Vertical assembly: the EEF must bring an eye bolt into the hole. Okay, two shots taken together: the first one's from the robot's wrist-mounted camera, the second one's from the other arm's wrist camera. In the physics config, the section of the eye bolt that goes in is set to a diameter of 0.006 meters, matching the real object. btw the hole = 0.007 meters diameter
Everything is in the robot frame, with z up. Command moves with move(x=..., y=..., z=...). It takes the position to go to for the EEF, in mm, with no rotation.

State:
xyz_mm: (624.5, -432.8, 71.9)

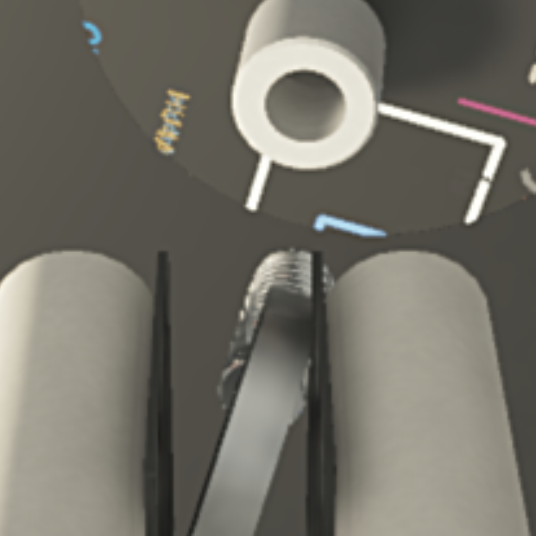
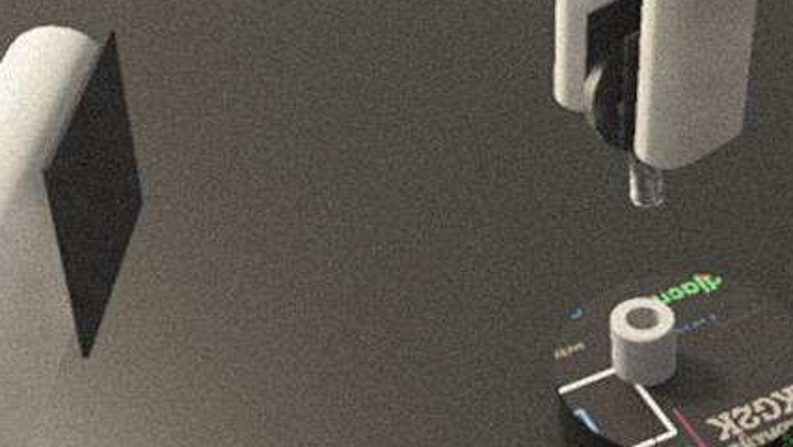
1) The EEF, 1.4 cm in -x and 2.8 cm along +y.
move(x=610.5, y=-404.8, z=71.9)
